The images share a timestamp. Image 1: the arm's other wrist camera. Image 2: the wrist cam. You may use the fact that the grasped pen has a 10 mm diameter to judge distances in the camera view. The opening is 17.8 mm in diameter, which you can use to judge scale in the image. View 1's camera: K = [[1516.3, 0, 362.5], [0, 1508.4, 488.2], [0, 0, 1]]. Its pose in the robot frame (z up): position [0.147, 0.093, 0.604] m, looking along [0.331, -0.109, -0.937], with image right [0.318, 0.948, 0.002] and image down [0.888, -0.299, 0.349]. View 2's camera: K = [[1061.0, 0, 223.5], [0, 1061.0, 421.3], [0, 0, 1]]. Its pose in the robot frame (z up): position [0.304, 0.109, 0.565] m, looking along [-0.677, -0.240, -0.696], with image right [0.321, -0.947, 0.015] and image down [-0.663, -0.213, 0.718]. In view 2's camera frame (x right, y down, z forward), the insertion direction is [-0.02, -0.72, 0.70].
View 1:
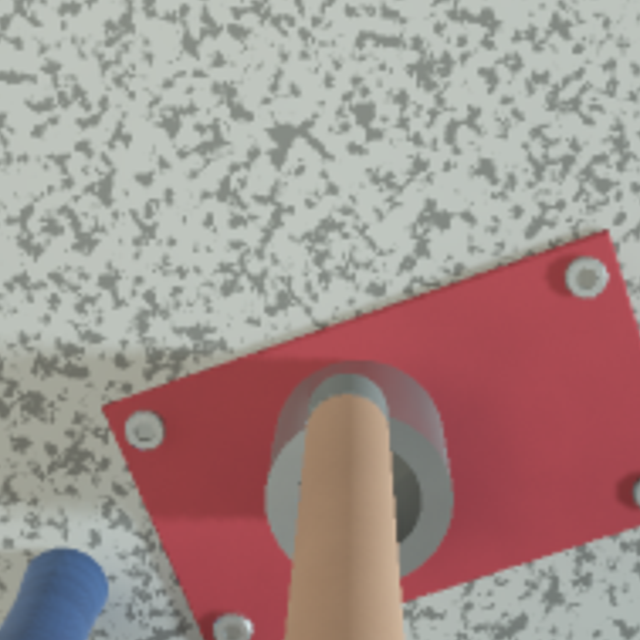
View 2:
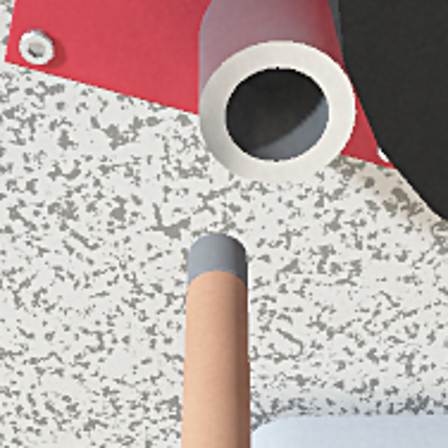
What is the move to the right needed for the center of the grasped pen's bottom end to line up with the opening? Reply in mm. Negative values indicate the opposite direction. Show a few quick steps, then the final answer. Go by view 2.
Leading end at (217, 253), opening at (276, 116)
Gap along the axis ≈ 16.9 mm
Pushed straight in, it lands at (216, 196)
Its miss has a component of 64.8 px to the left
Scale that way ≈ 5.7 px/mm
Offset = 64.8 / 5.7 = 11.4 mm
Final answer: 11.4
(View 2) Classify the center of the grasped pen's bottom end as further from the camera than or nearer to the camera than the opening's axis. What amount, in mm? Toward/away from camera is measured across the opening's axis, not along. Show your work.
View 2: leading end at (217, 253), opening at (276, 116)
View 1: leading end at (347, 409), opening at (359, 501)
Let g be the gap along the axis, d the offset away from view 2's camera, and s the offset to the right in view 2
s ≈ -11.4 mm
In view 2 it looks 21.2 mm out along the axis: 0.5 g + 0.86 d + 0.05 s = 21.2
In view 1 it looks -11.8 mm out along the axis: 0.36 g - 0.71 d + 0.61 s = -11.8
Solving: g = 17.0 mm, d = 15.4 mm
Final answer: Further, 15.4 mm
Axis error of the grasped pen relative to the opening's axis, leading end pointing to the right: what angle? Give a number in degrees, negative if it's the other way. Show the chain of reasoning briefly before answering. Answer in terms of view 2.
Leading end at (217, 253)
30 mm back along its center line: (216, 376)
If it were straight, that would be at (219, 374)
The difference has a component of 3.3 px to the left
At about 6.65 px/mm, that's 3.3 / 6.65 = 0.5 mm
Its rear end leans asin(0.5 / 30) = 1° that way, so its leading end points to the right
Final answer: 1
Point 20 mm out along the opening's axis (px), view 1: (359, 556)
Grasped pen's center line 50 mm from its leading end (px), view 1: (345, 553)
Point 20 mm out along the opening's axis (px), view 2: (283, 181)
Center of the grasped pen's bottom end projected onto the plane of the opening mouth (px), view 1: (348, 372)
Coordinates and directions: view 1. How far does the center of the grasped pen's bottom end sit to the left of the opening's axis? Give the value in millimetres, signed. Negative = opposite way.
1.7
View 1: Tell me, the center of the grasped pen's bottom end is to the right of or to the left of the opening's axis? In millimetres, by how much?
Left, 1.7 mm
